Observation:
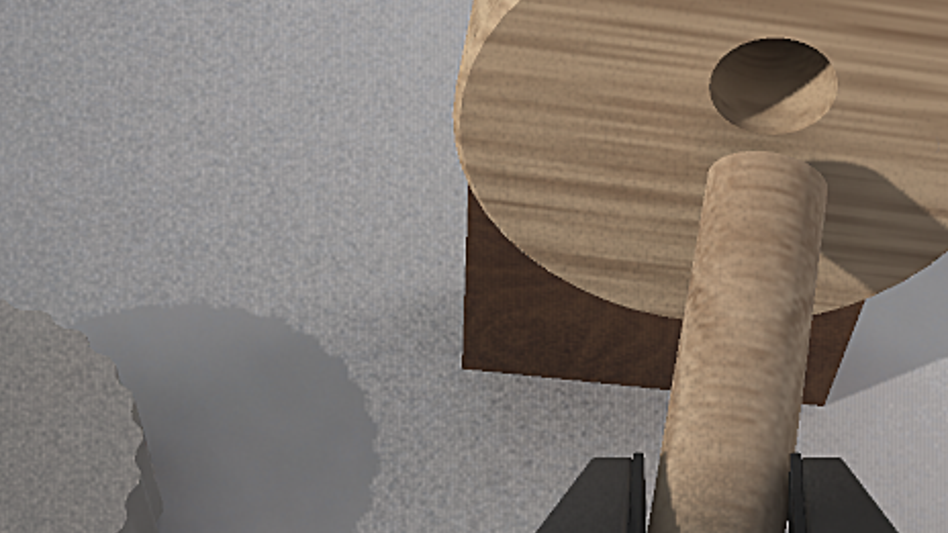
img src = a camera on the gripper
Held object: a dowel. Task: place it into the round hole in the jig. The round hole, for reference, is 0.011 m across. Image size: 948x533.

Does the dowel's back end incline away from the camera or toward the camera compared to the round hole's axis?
away
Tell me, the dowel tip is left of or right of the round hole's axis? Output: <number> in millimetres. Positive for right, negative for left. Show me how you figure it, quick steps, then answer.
Tip at (767,183), round hole at (773,87)
Gap along the axis ≈ 3.0 mm
Pushed straight in, it lands at (767,160)
Its miss has a component of 7.9 px left
Scale that way ≈ 11.35 px/mm
Offset = 7.9 / 11.35 = 0.7 mm
So: -0.7
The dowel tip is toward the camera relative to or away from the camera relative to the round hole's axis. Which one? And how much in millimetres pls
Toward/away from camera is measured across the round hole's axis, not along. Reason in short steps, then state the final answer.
Tip at (767,183), round hole at (773,87)
Gap along the axis ≈ 3.0 mm
Pushed straight in, it lands at (767,160)
Its miss has a component of 72.0 px away from the camera
Scale that way ≈ 8.29 px/mm
Offset = 72.0 / 8.29 = 8.7 mm
So: away, 8.7 mm
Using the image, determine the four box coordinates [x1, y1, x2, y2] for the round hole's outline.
[709, 37, 837, 134]
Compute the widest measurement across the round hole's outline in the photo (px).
128 px
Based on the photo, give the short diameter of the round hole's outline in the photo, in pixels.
96 px
